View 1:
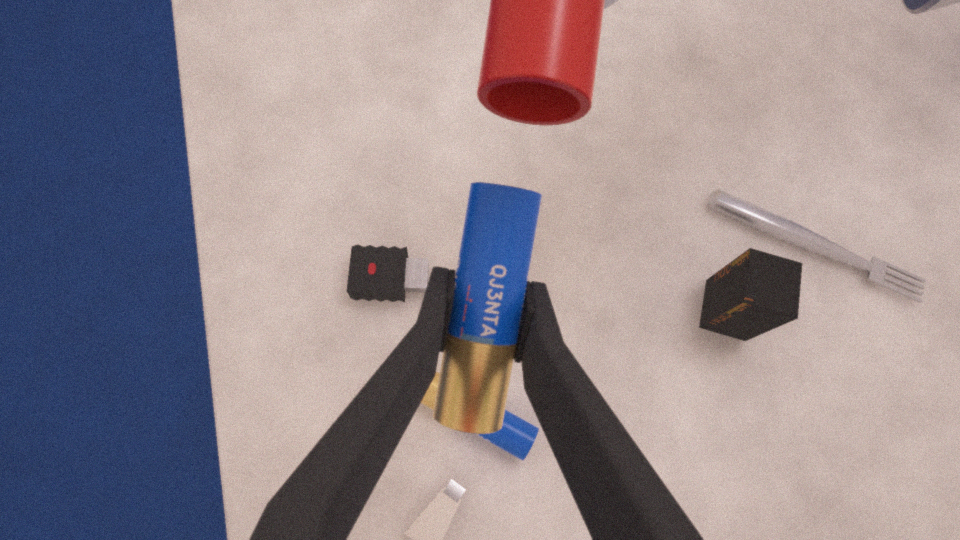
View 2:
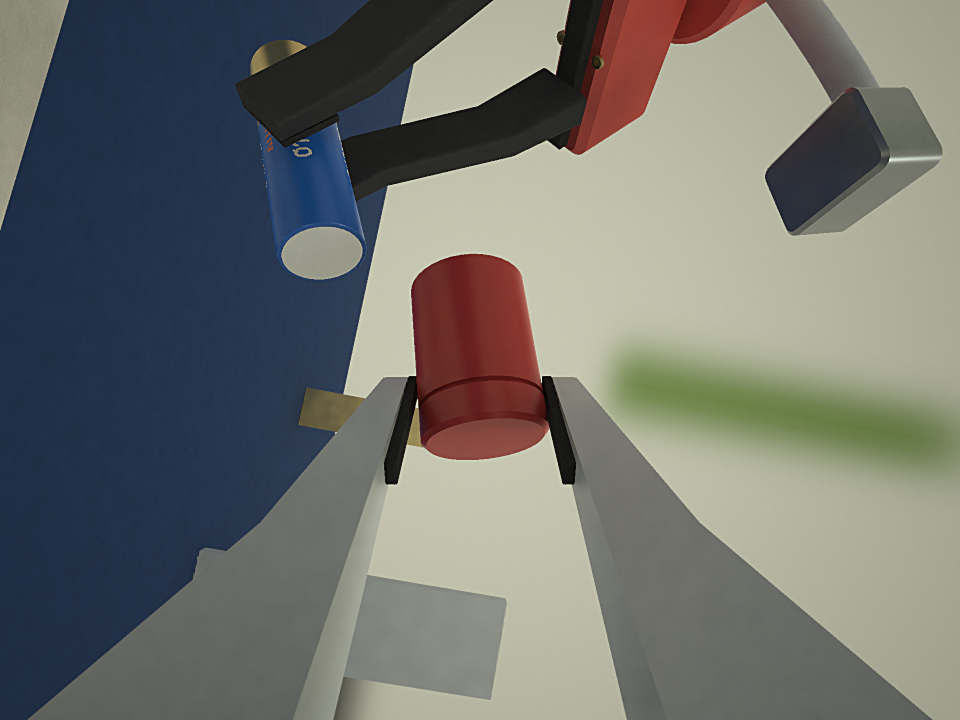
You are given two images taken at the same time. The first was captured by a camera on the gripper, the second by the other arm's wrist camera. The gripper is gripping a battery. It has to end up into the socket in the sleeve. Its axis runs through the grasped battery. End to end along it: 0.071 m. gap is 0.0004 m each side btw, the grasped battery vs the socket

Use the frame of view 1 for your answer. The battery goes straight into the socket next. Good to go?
No. Tilt the battery's back end 9.6° towards the camera, pivoting on its tip. Move the battery 3.8 mm right and 33.5 mm towards the camera. Then slide it straight in.
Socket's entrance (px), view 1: (533, 103)
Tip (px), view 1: (506, 188)
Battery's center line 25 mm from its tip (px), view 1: (492, 272)
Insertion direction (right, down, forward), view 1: [0.14, -0.98, 0.11]
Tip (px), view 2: (323, 254)
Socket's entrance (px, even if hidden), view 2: (467, 288)
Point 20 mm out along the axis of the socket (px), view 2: (459, 224)
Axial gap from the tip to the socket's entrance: 11.9 mm
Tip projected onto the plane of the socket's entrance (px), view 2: (321, 295)
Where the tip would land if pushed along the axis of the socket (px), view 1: (511, 149)
